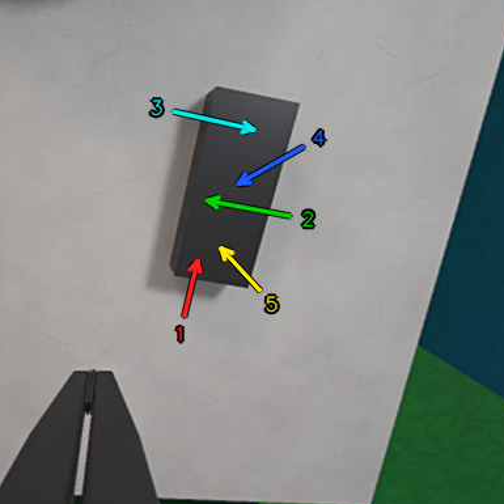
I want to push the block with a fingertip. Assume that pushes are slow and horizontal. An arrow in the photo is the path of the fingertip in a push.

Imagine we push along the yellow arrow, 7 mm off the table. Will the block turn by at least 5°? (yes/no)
yes
